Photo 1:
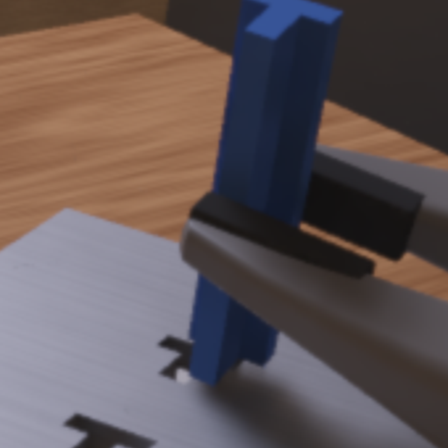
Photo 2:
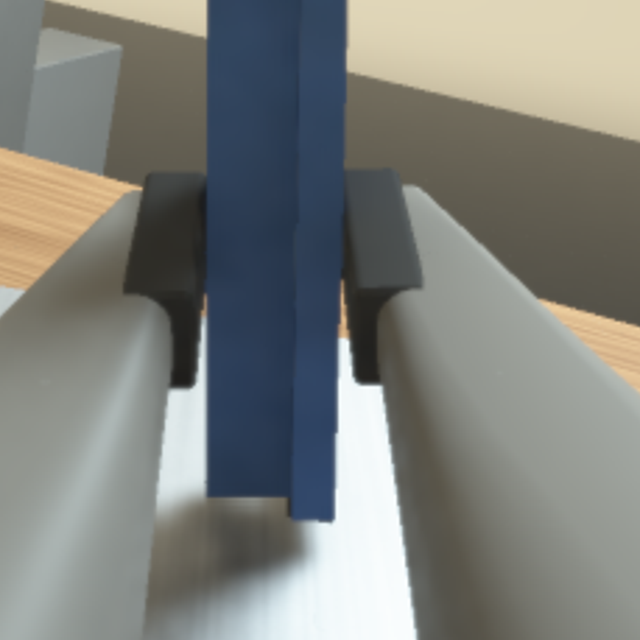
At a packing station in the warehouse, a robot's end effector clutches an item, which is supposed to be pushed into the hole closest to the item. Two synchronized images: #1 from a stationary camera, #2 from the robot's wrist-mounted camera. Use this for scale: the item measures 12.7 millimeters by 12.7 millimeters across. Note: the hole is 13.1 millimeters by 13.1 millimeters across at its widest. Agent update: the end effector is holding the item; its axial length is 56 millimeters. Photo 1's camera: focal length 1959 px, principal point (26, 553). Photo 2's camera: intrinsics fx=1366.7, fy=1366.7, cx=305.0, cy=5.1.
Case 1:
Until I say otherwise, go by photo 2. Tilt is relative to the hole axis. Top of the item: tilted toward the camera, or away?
Toward
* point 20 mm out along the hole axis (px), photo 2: (300, 301)
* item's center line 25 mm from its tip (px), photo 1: (244, 218)
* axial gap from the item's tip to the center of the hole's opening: 2 mm
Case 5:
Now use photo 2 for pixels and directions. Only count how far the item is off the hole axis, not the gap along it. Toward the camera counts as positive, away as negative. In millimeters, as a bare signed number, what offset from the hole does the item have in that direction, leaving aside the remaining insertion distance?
5
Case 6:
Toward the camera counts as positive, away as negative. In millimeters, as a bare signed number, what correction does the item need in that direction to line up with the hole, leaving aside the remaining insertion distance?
-5
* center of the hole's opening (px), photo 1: (189, 362)
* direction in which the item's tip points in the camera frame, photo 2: [-0.02, 0.98, 0.21]
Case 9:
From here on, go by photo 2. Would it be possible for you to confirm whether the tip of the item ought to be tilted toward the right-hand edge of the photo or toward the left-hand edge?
It ought to be tilted toward the left-hand edge.
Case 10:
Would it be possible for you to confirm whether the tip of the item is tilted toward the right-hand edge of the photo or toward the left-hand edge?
It is tilted toward the right-hand edge.
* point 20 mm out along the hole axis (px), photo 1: (209, 241)
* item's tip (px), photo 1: (219, 360)
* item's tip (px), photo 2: (269, 485)
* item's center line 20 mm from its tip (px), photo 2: (271, 300)
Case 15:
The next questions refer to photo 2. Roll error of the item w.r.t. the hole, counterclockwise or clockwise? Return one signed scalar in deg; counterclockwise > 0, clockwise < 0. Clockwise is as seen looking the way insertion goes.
0
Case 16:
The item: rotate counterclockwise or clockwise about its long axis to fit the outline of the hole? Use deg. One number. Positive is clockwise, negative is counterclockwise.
0
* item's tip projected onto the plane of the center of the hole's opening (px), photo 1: (217, 373)
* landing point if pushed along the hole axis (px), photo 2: (265, 505)
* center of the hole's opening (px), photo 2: (267, 481)
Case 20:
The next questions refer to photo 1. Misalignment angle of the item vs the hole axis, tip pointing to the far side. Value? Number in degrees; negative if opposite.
+9
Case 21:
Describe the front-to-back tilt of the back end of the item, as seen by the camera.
Leaning toward the camera
